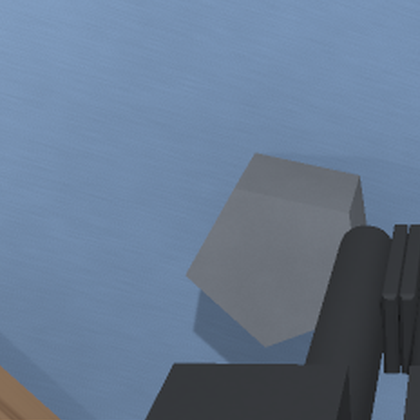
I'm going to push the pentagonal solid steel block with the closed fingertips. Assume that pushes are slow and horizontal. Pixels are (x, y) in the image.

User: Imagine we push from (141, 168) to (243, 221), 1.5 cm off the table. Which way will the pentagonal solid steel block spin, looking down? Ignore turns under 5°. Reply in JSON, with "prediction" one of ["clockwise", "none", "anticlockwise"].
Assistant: {"prediction": "none"}
